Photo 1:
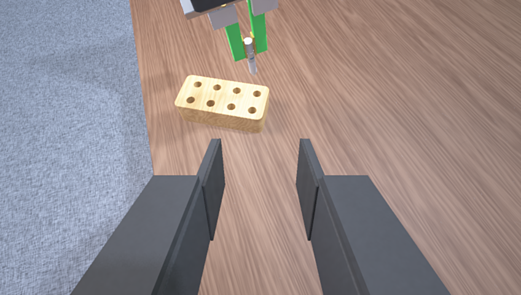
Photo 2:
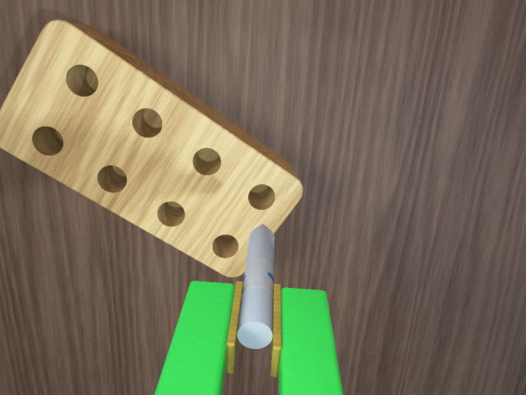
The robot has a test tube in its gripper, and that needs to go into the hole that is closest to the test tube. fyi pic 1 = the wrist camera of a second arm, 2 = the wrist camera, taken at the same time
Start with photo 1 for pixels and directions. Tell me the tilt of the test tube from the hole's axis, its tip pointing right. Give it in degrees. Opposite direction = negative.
5
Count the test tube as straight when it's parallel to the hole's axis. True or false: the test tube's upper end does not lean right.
true
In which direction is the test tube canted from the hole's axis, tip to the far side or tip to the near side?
far side
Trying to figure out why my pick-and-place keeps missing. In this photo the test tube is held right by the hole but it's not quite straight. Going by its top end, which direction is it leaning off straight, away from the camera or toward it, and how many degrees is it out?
Toward the camera, 8°
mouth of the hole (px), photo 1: (256, 93)
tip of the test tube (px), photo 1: (254, 75)
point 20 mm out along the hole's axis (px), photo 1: (256, 83)
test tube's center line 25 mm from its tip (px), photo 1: (251, 61)
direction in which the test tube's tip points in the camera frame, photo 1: [0.09, 0.34, 0.94]
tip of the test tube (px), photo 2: (262, 226)
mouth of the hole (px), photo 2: (261, 197)
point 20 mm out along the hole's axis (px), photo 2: (265, 213)
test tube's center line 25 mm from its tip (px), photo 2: (259, 264)
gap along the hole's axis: 35.5 mm
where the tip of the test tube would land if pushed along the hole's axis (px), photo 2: (255, 196)
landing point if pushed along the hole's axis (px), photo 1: (255, 94)
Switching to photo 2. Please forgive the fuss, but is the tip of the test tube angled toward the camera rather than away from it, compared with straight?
Yes
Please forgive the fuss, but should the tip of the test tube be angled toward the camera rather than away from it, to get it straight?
No
